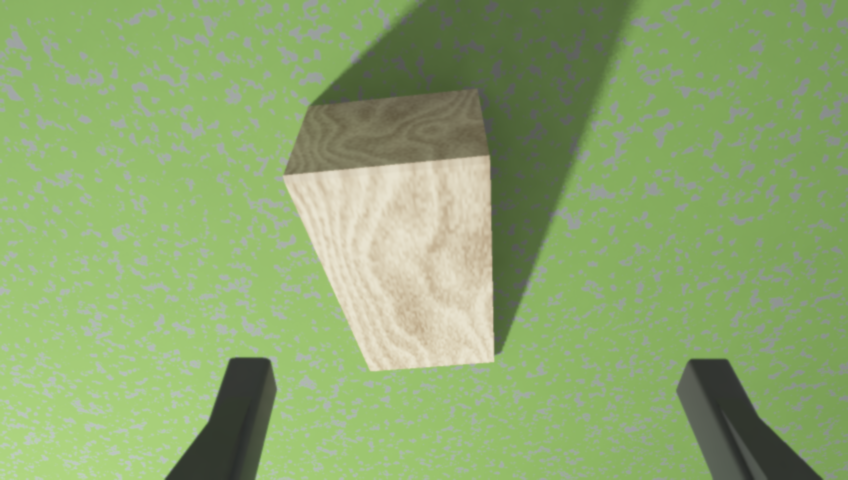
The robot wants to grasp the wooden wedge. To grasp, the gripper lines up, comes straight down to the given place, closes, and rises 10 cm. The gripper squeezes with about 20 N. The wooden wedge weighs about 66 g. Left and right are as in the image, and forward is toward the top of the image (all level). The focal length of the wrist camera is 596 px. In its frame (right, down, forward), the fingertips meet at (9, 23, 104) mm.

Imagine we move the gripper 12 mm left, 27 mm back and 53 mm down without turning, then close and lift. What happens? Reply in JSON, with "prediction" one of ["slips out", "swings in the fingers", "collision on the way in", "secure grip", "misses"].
{"prediction": "misses"}

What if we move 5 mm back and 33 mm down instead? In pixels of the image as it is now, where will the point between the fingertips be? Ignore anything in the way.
(465, 274)

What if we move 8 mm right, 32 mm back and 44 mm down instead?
(488, 326)
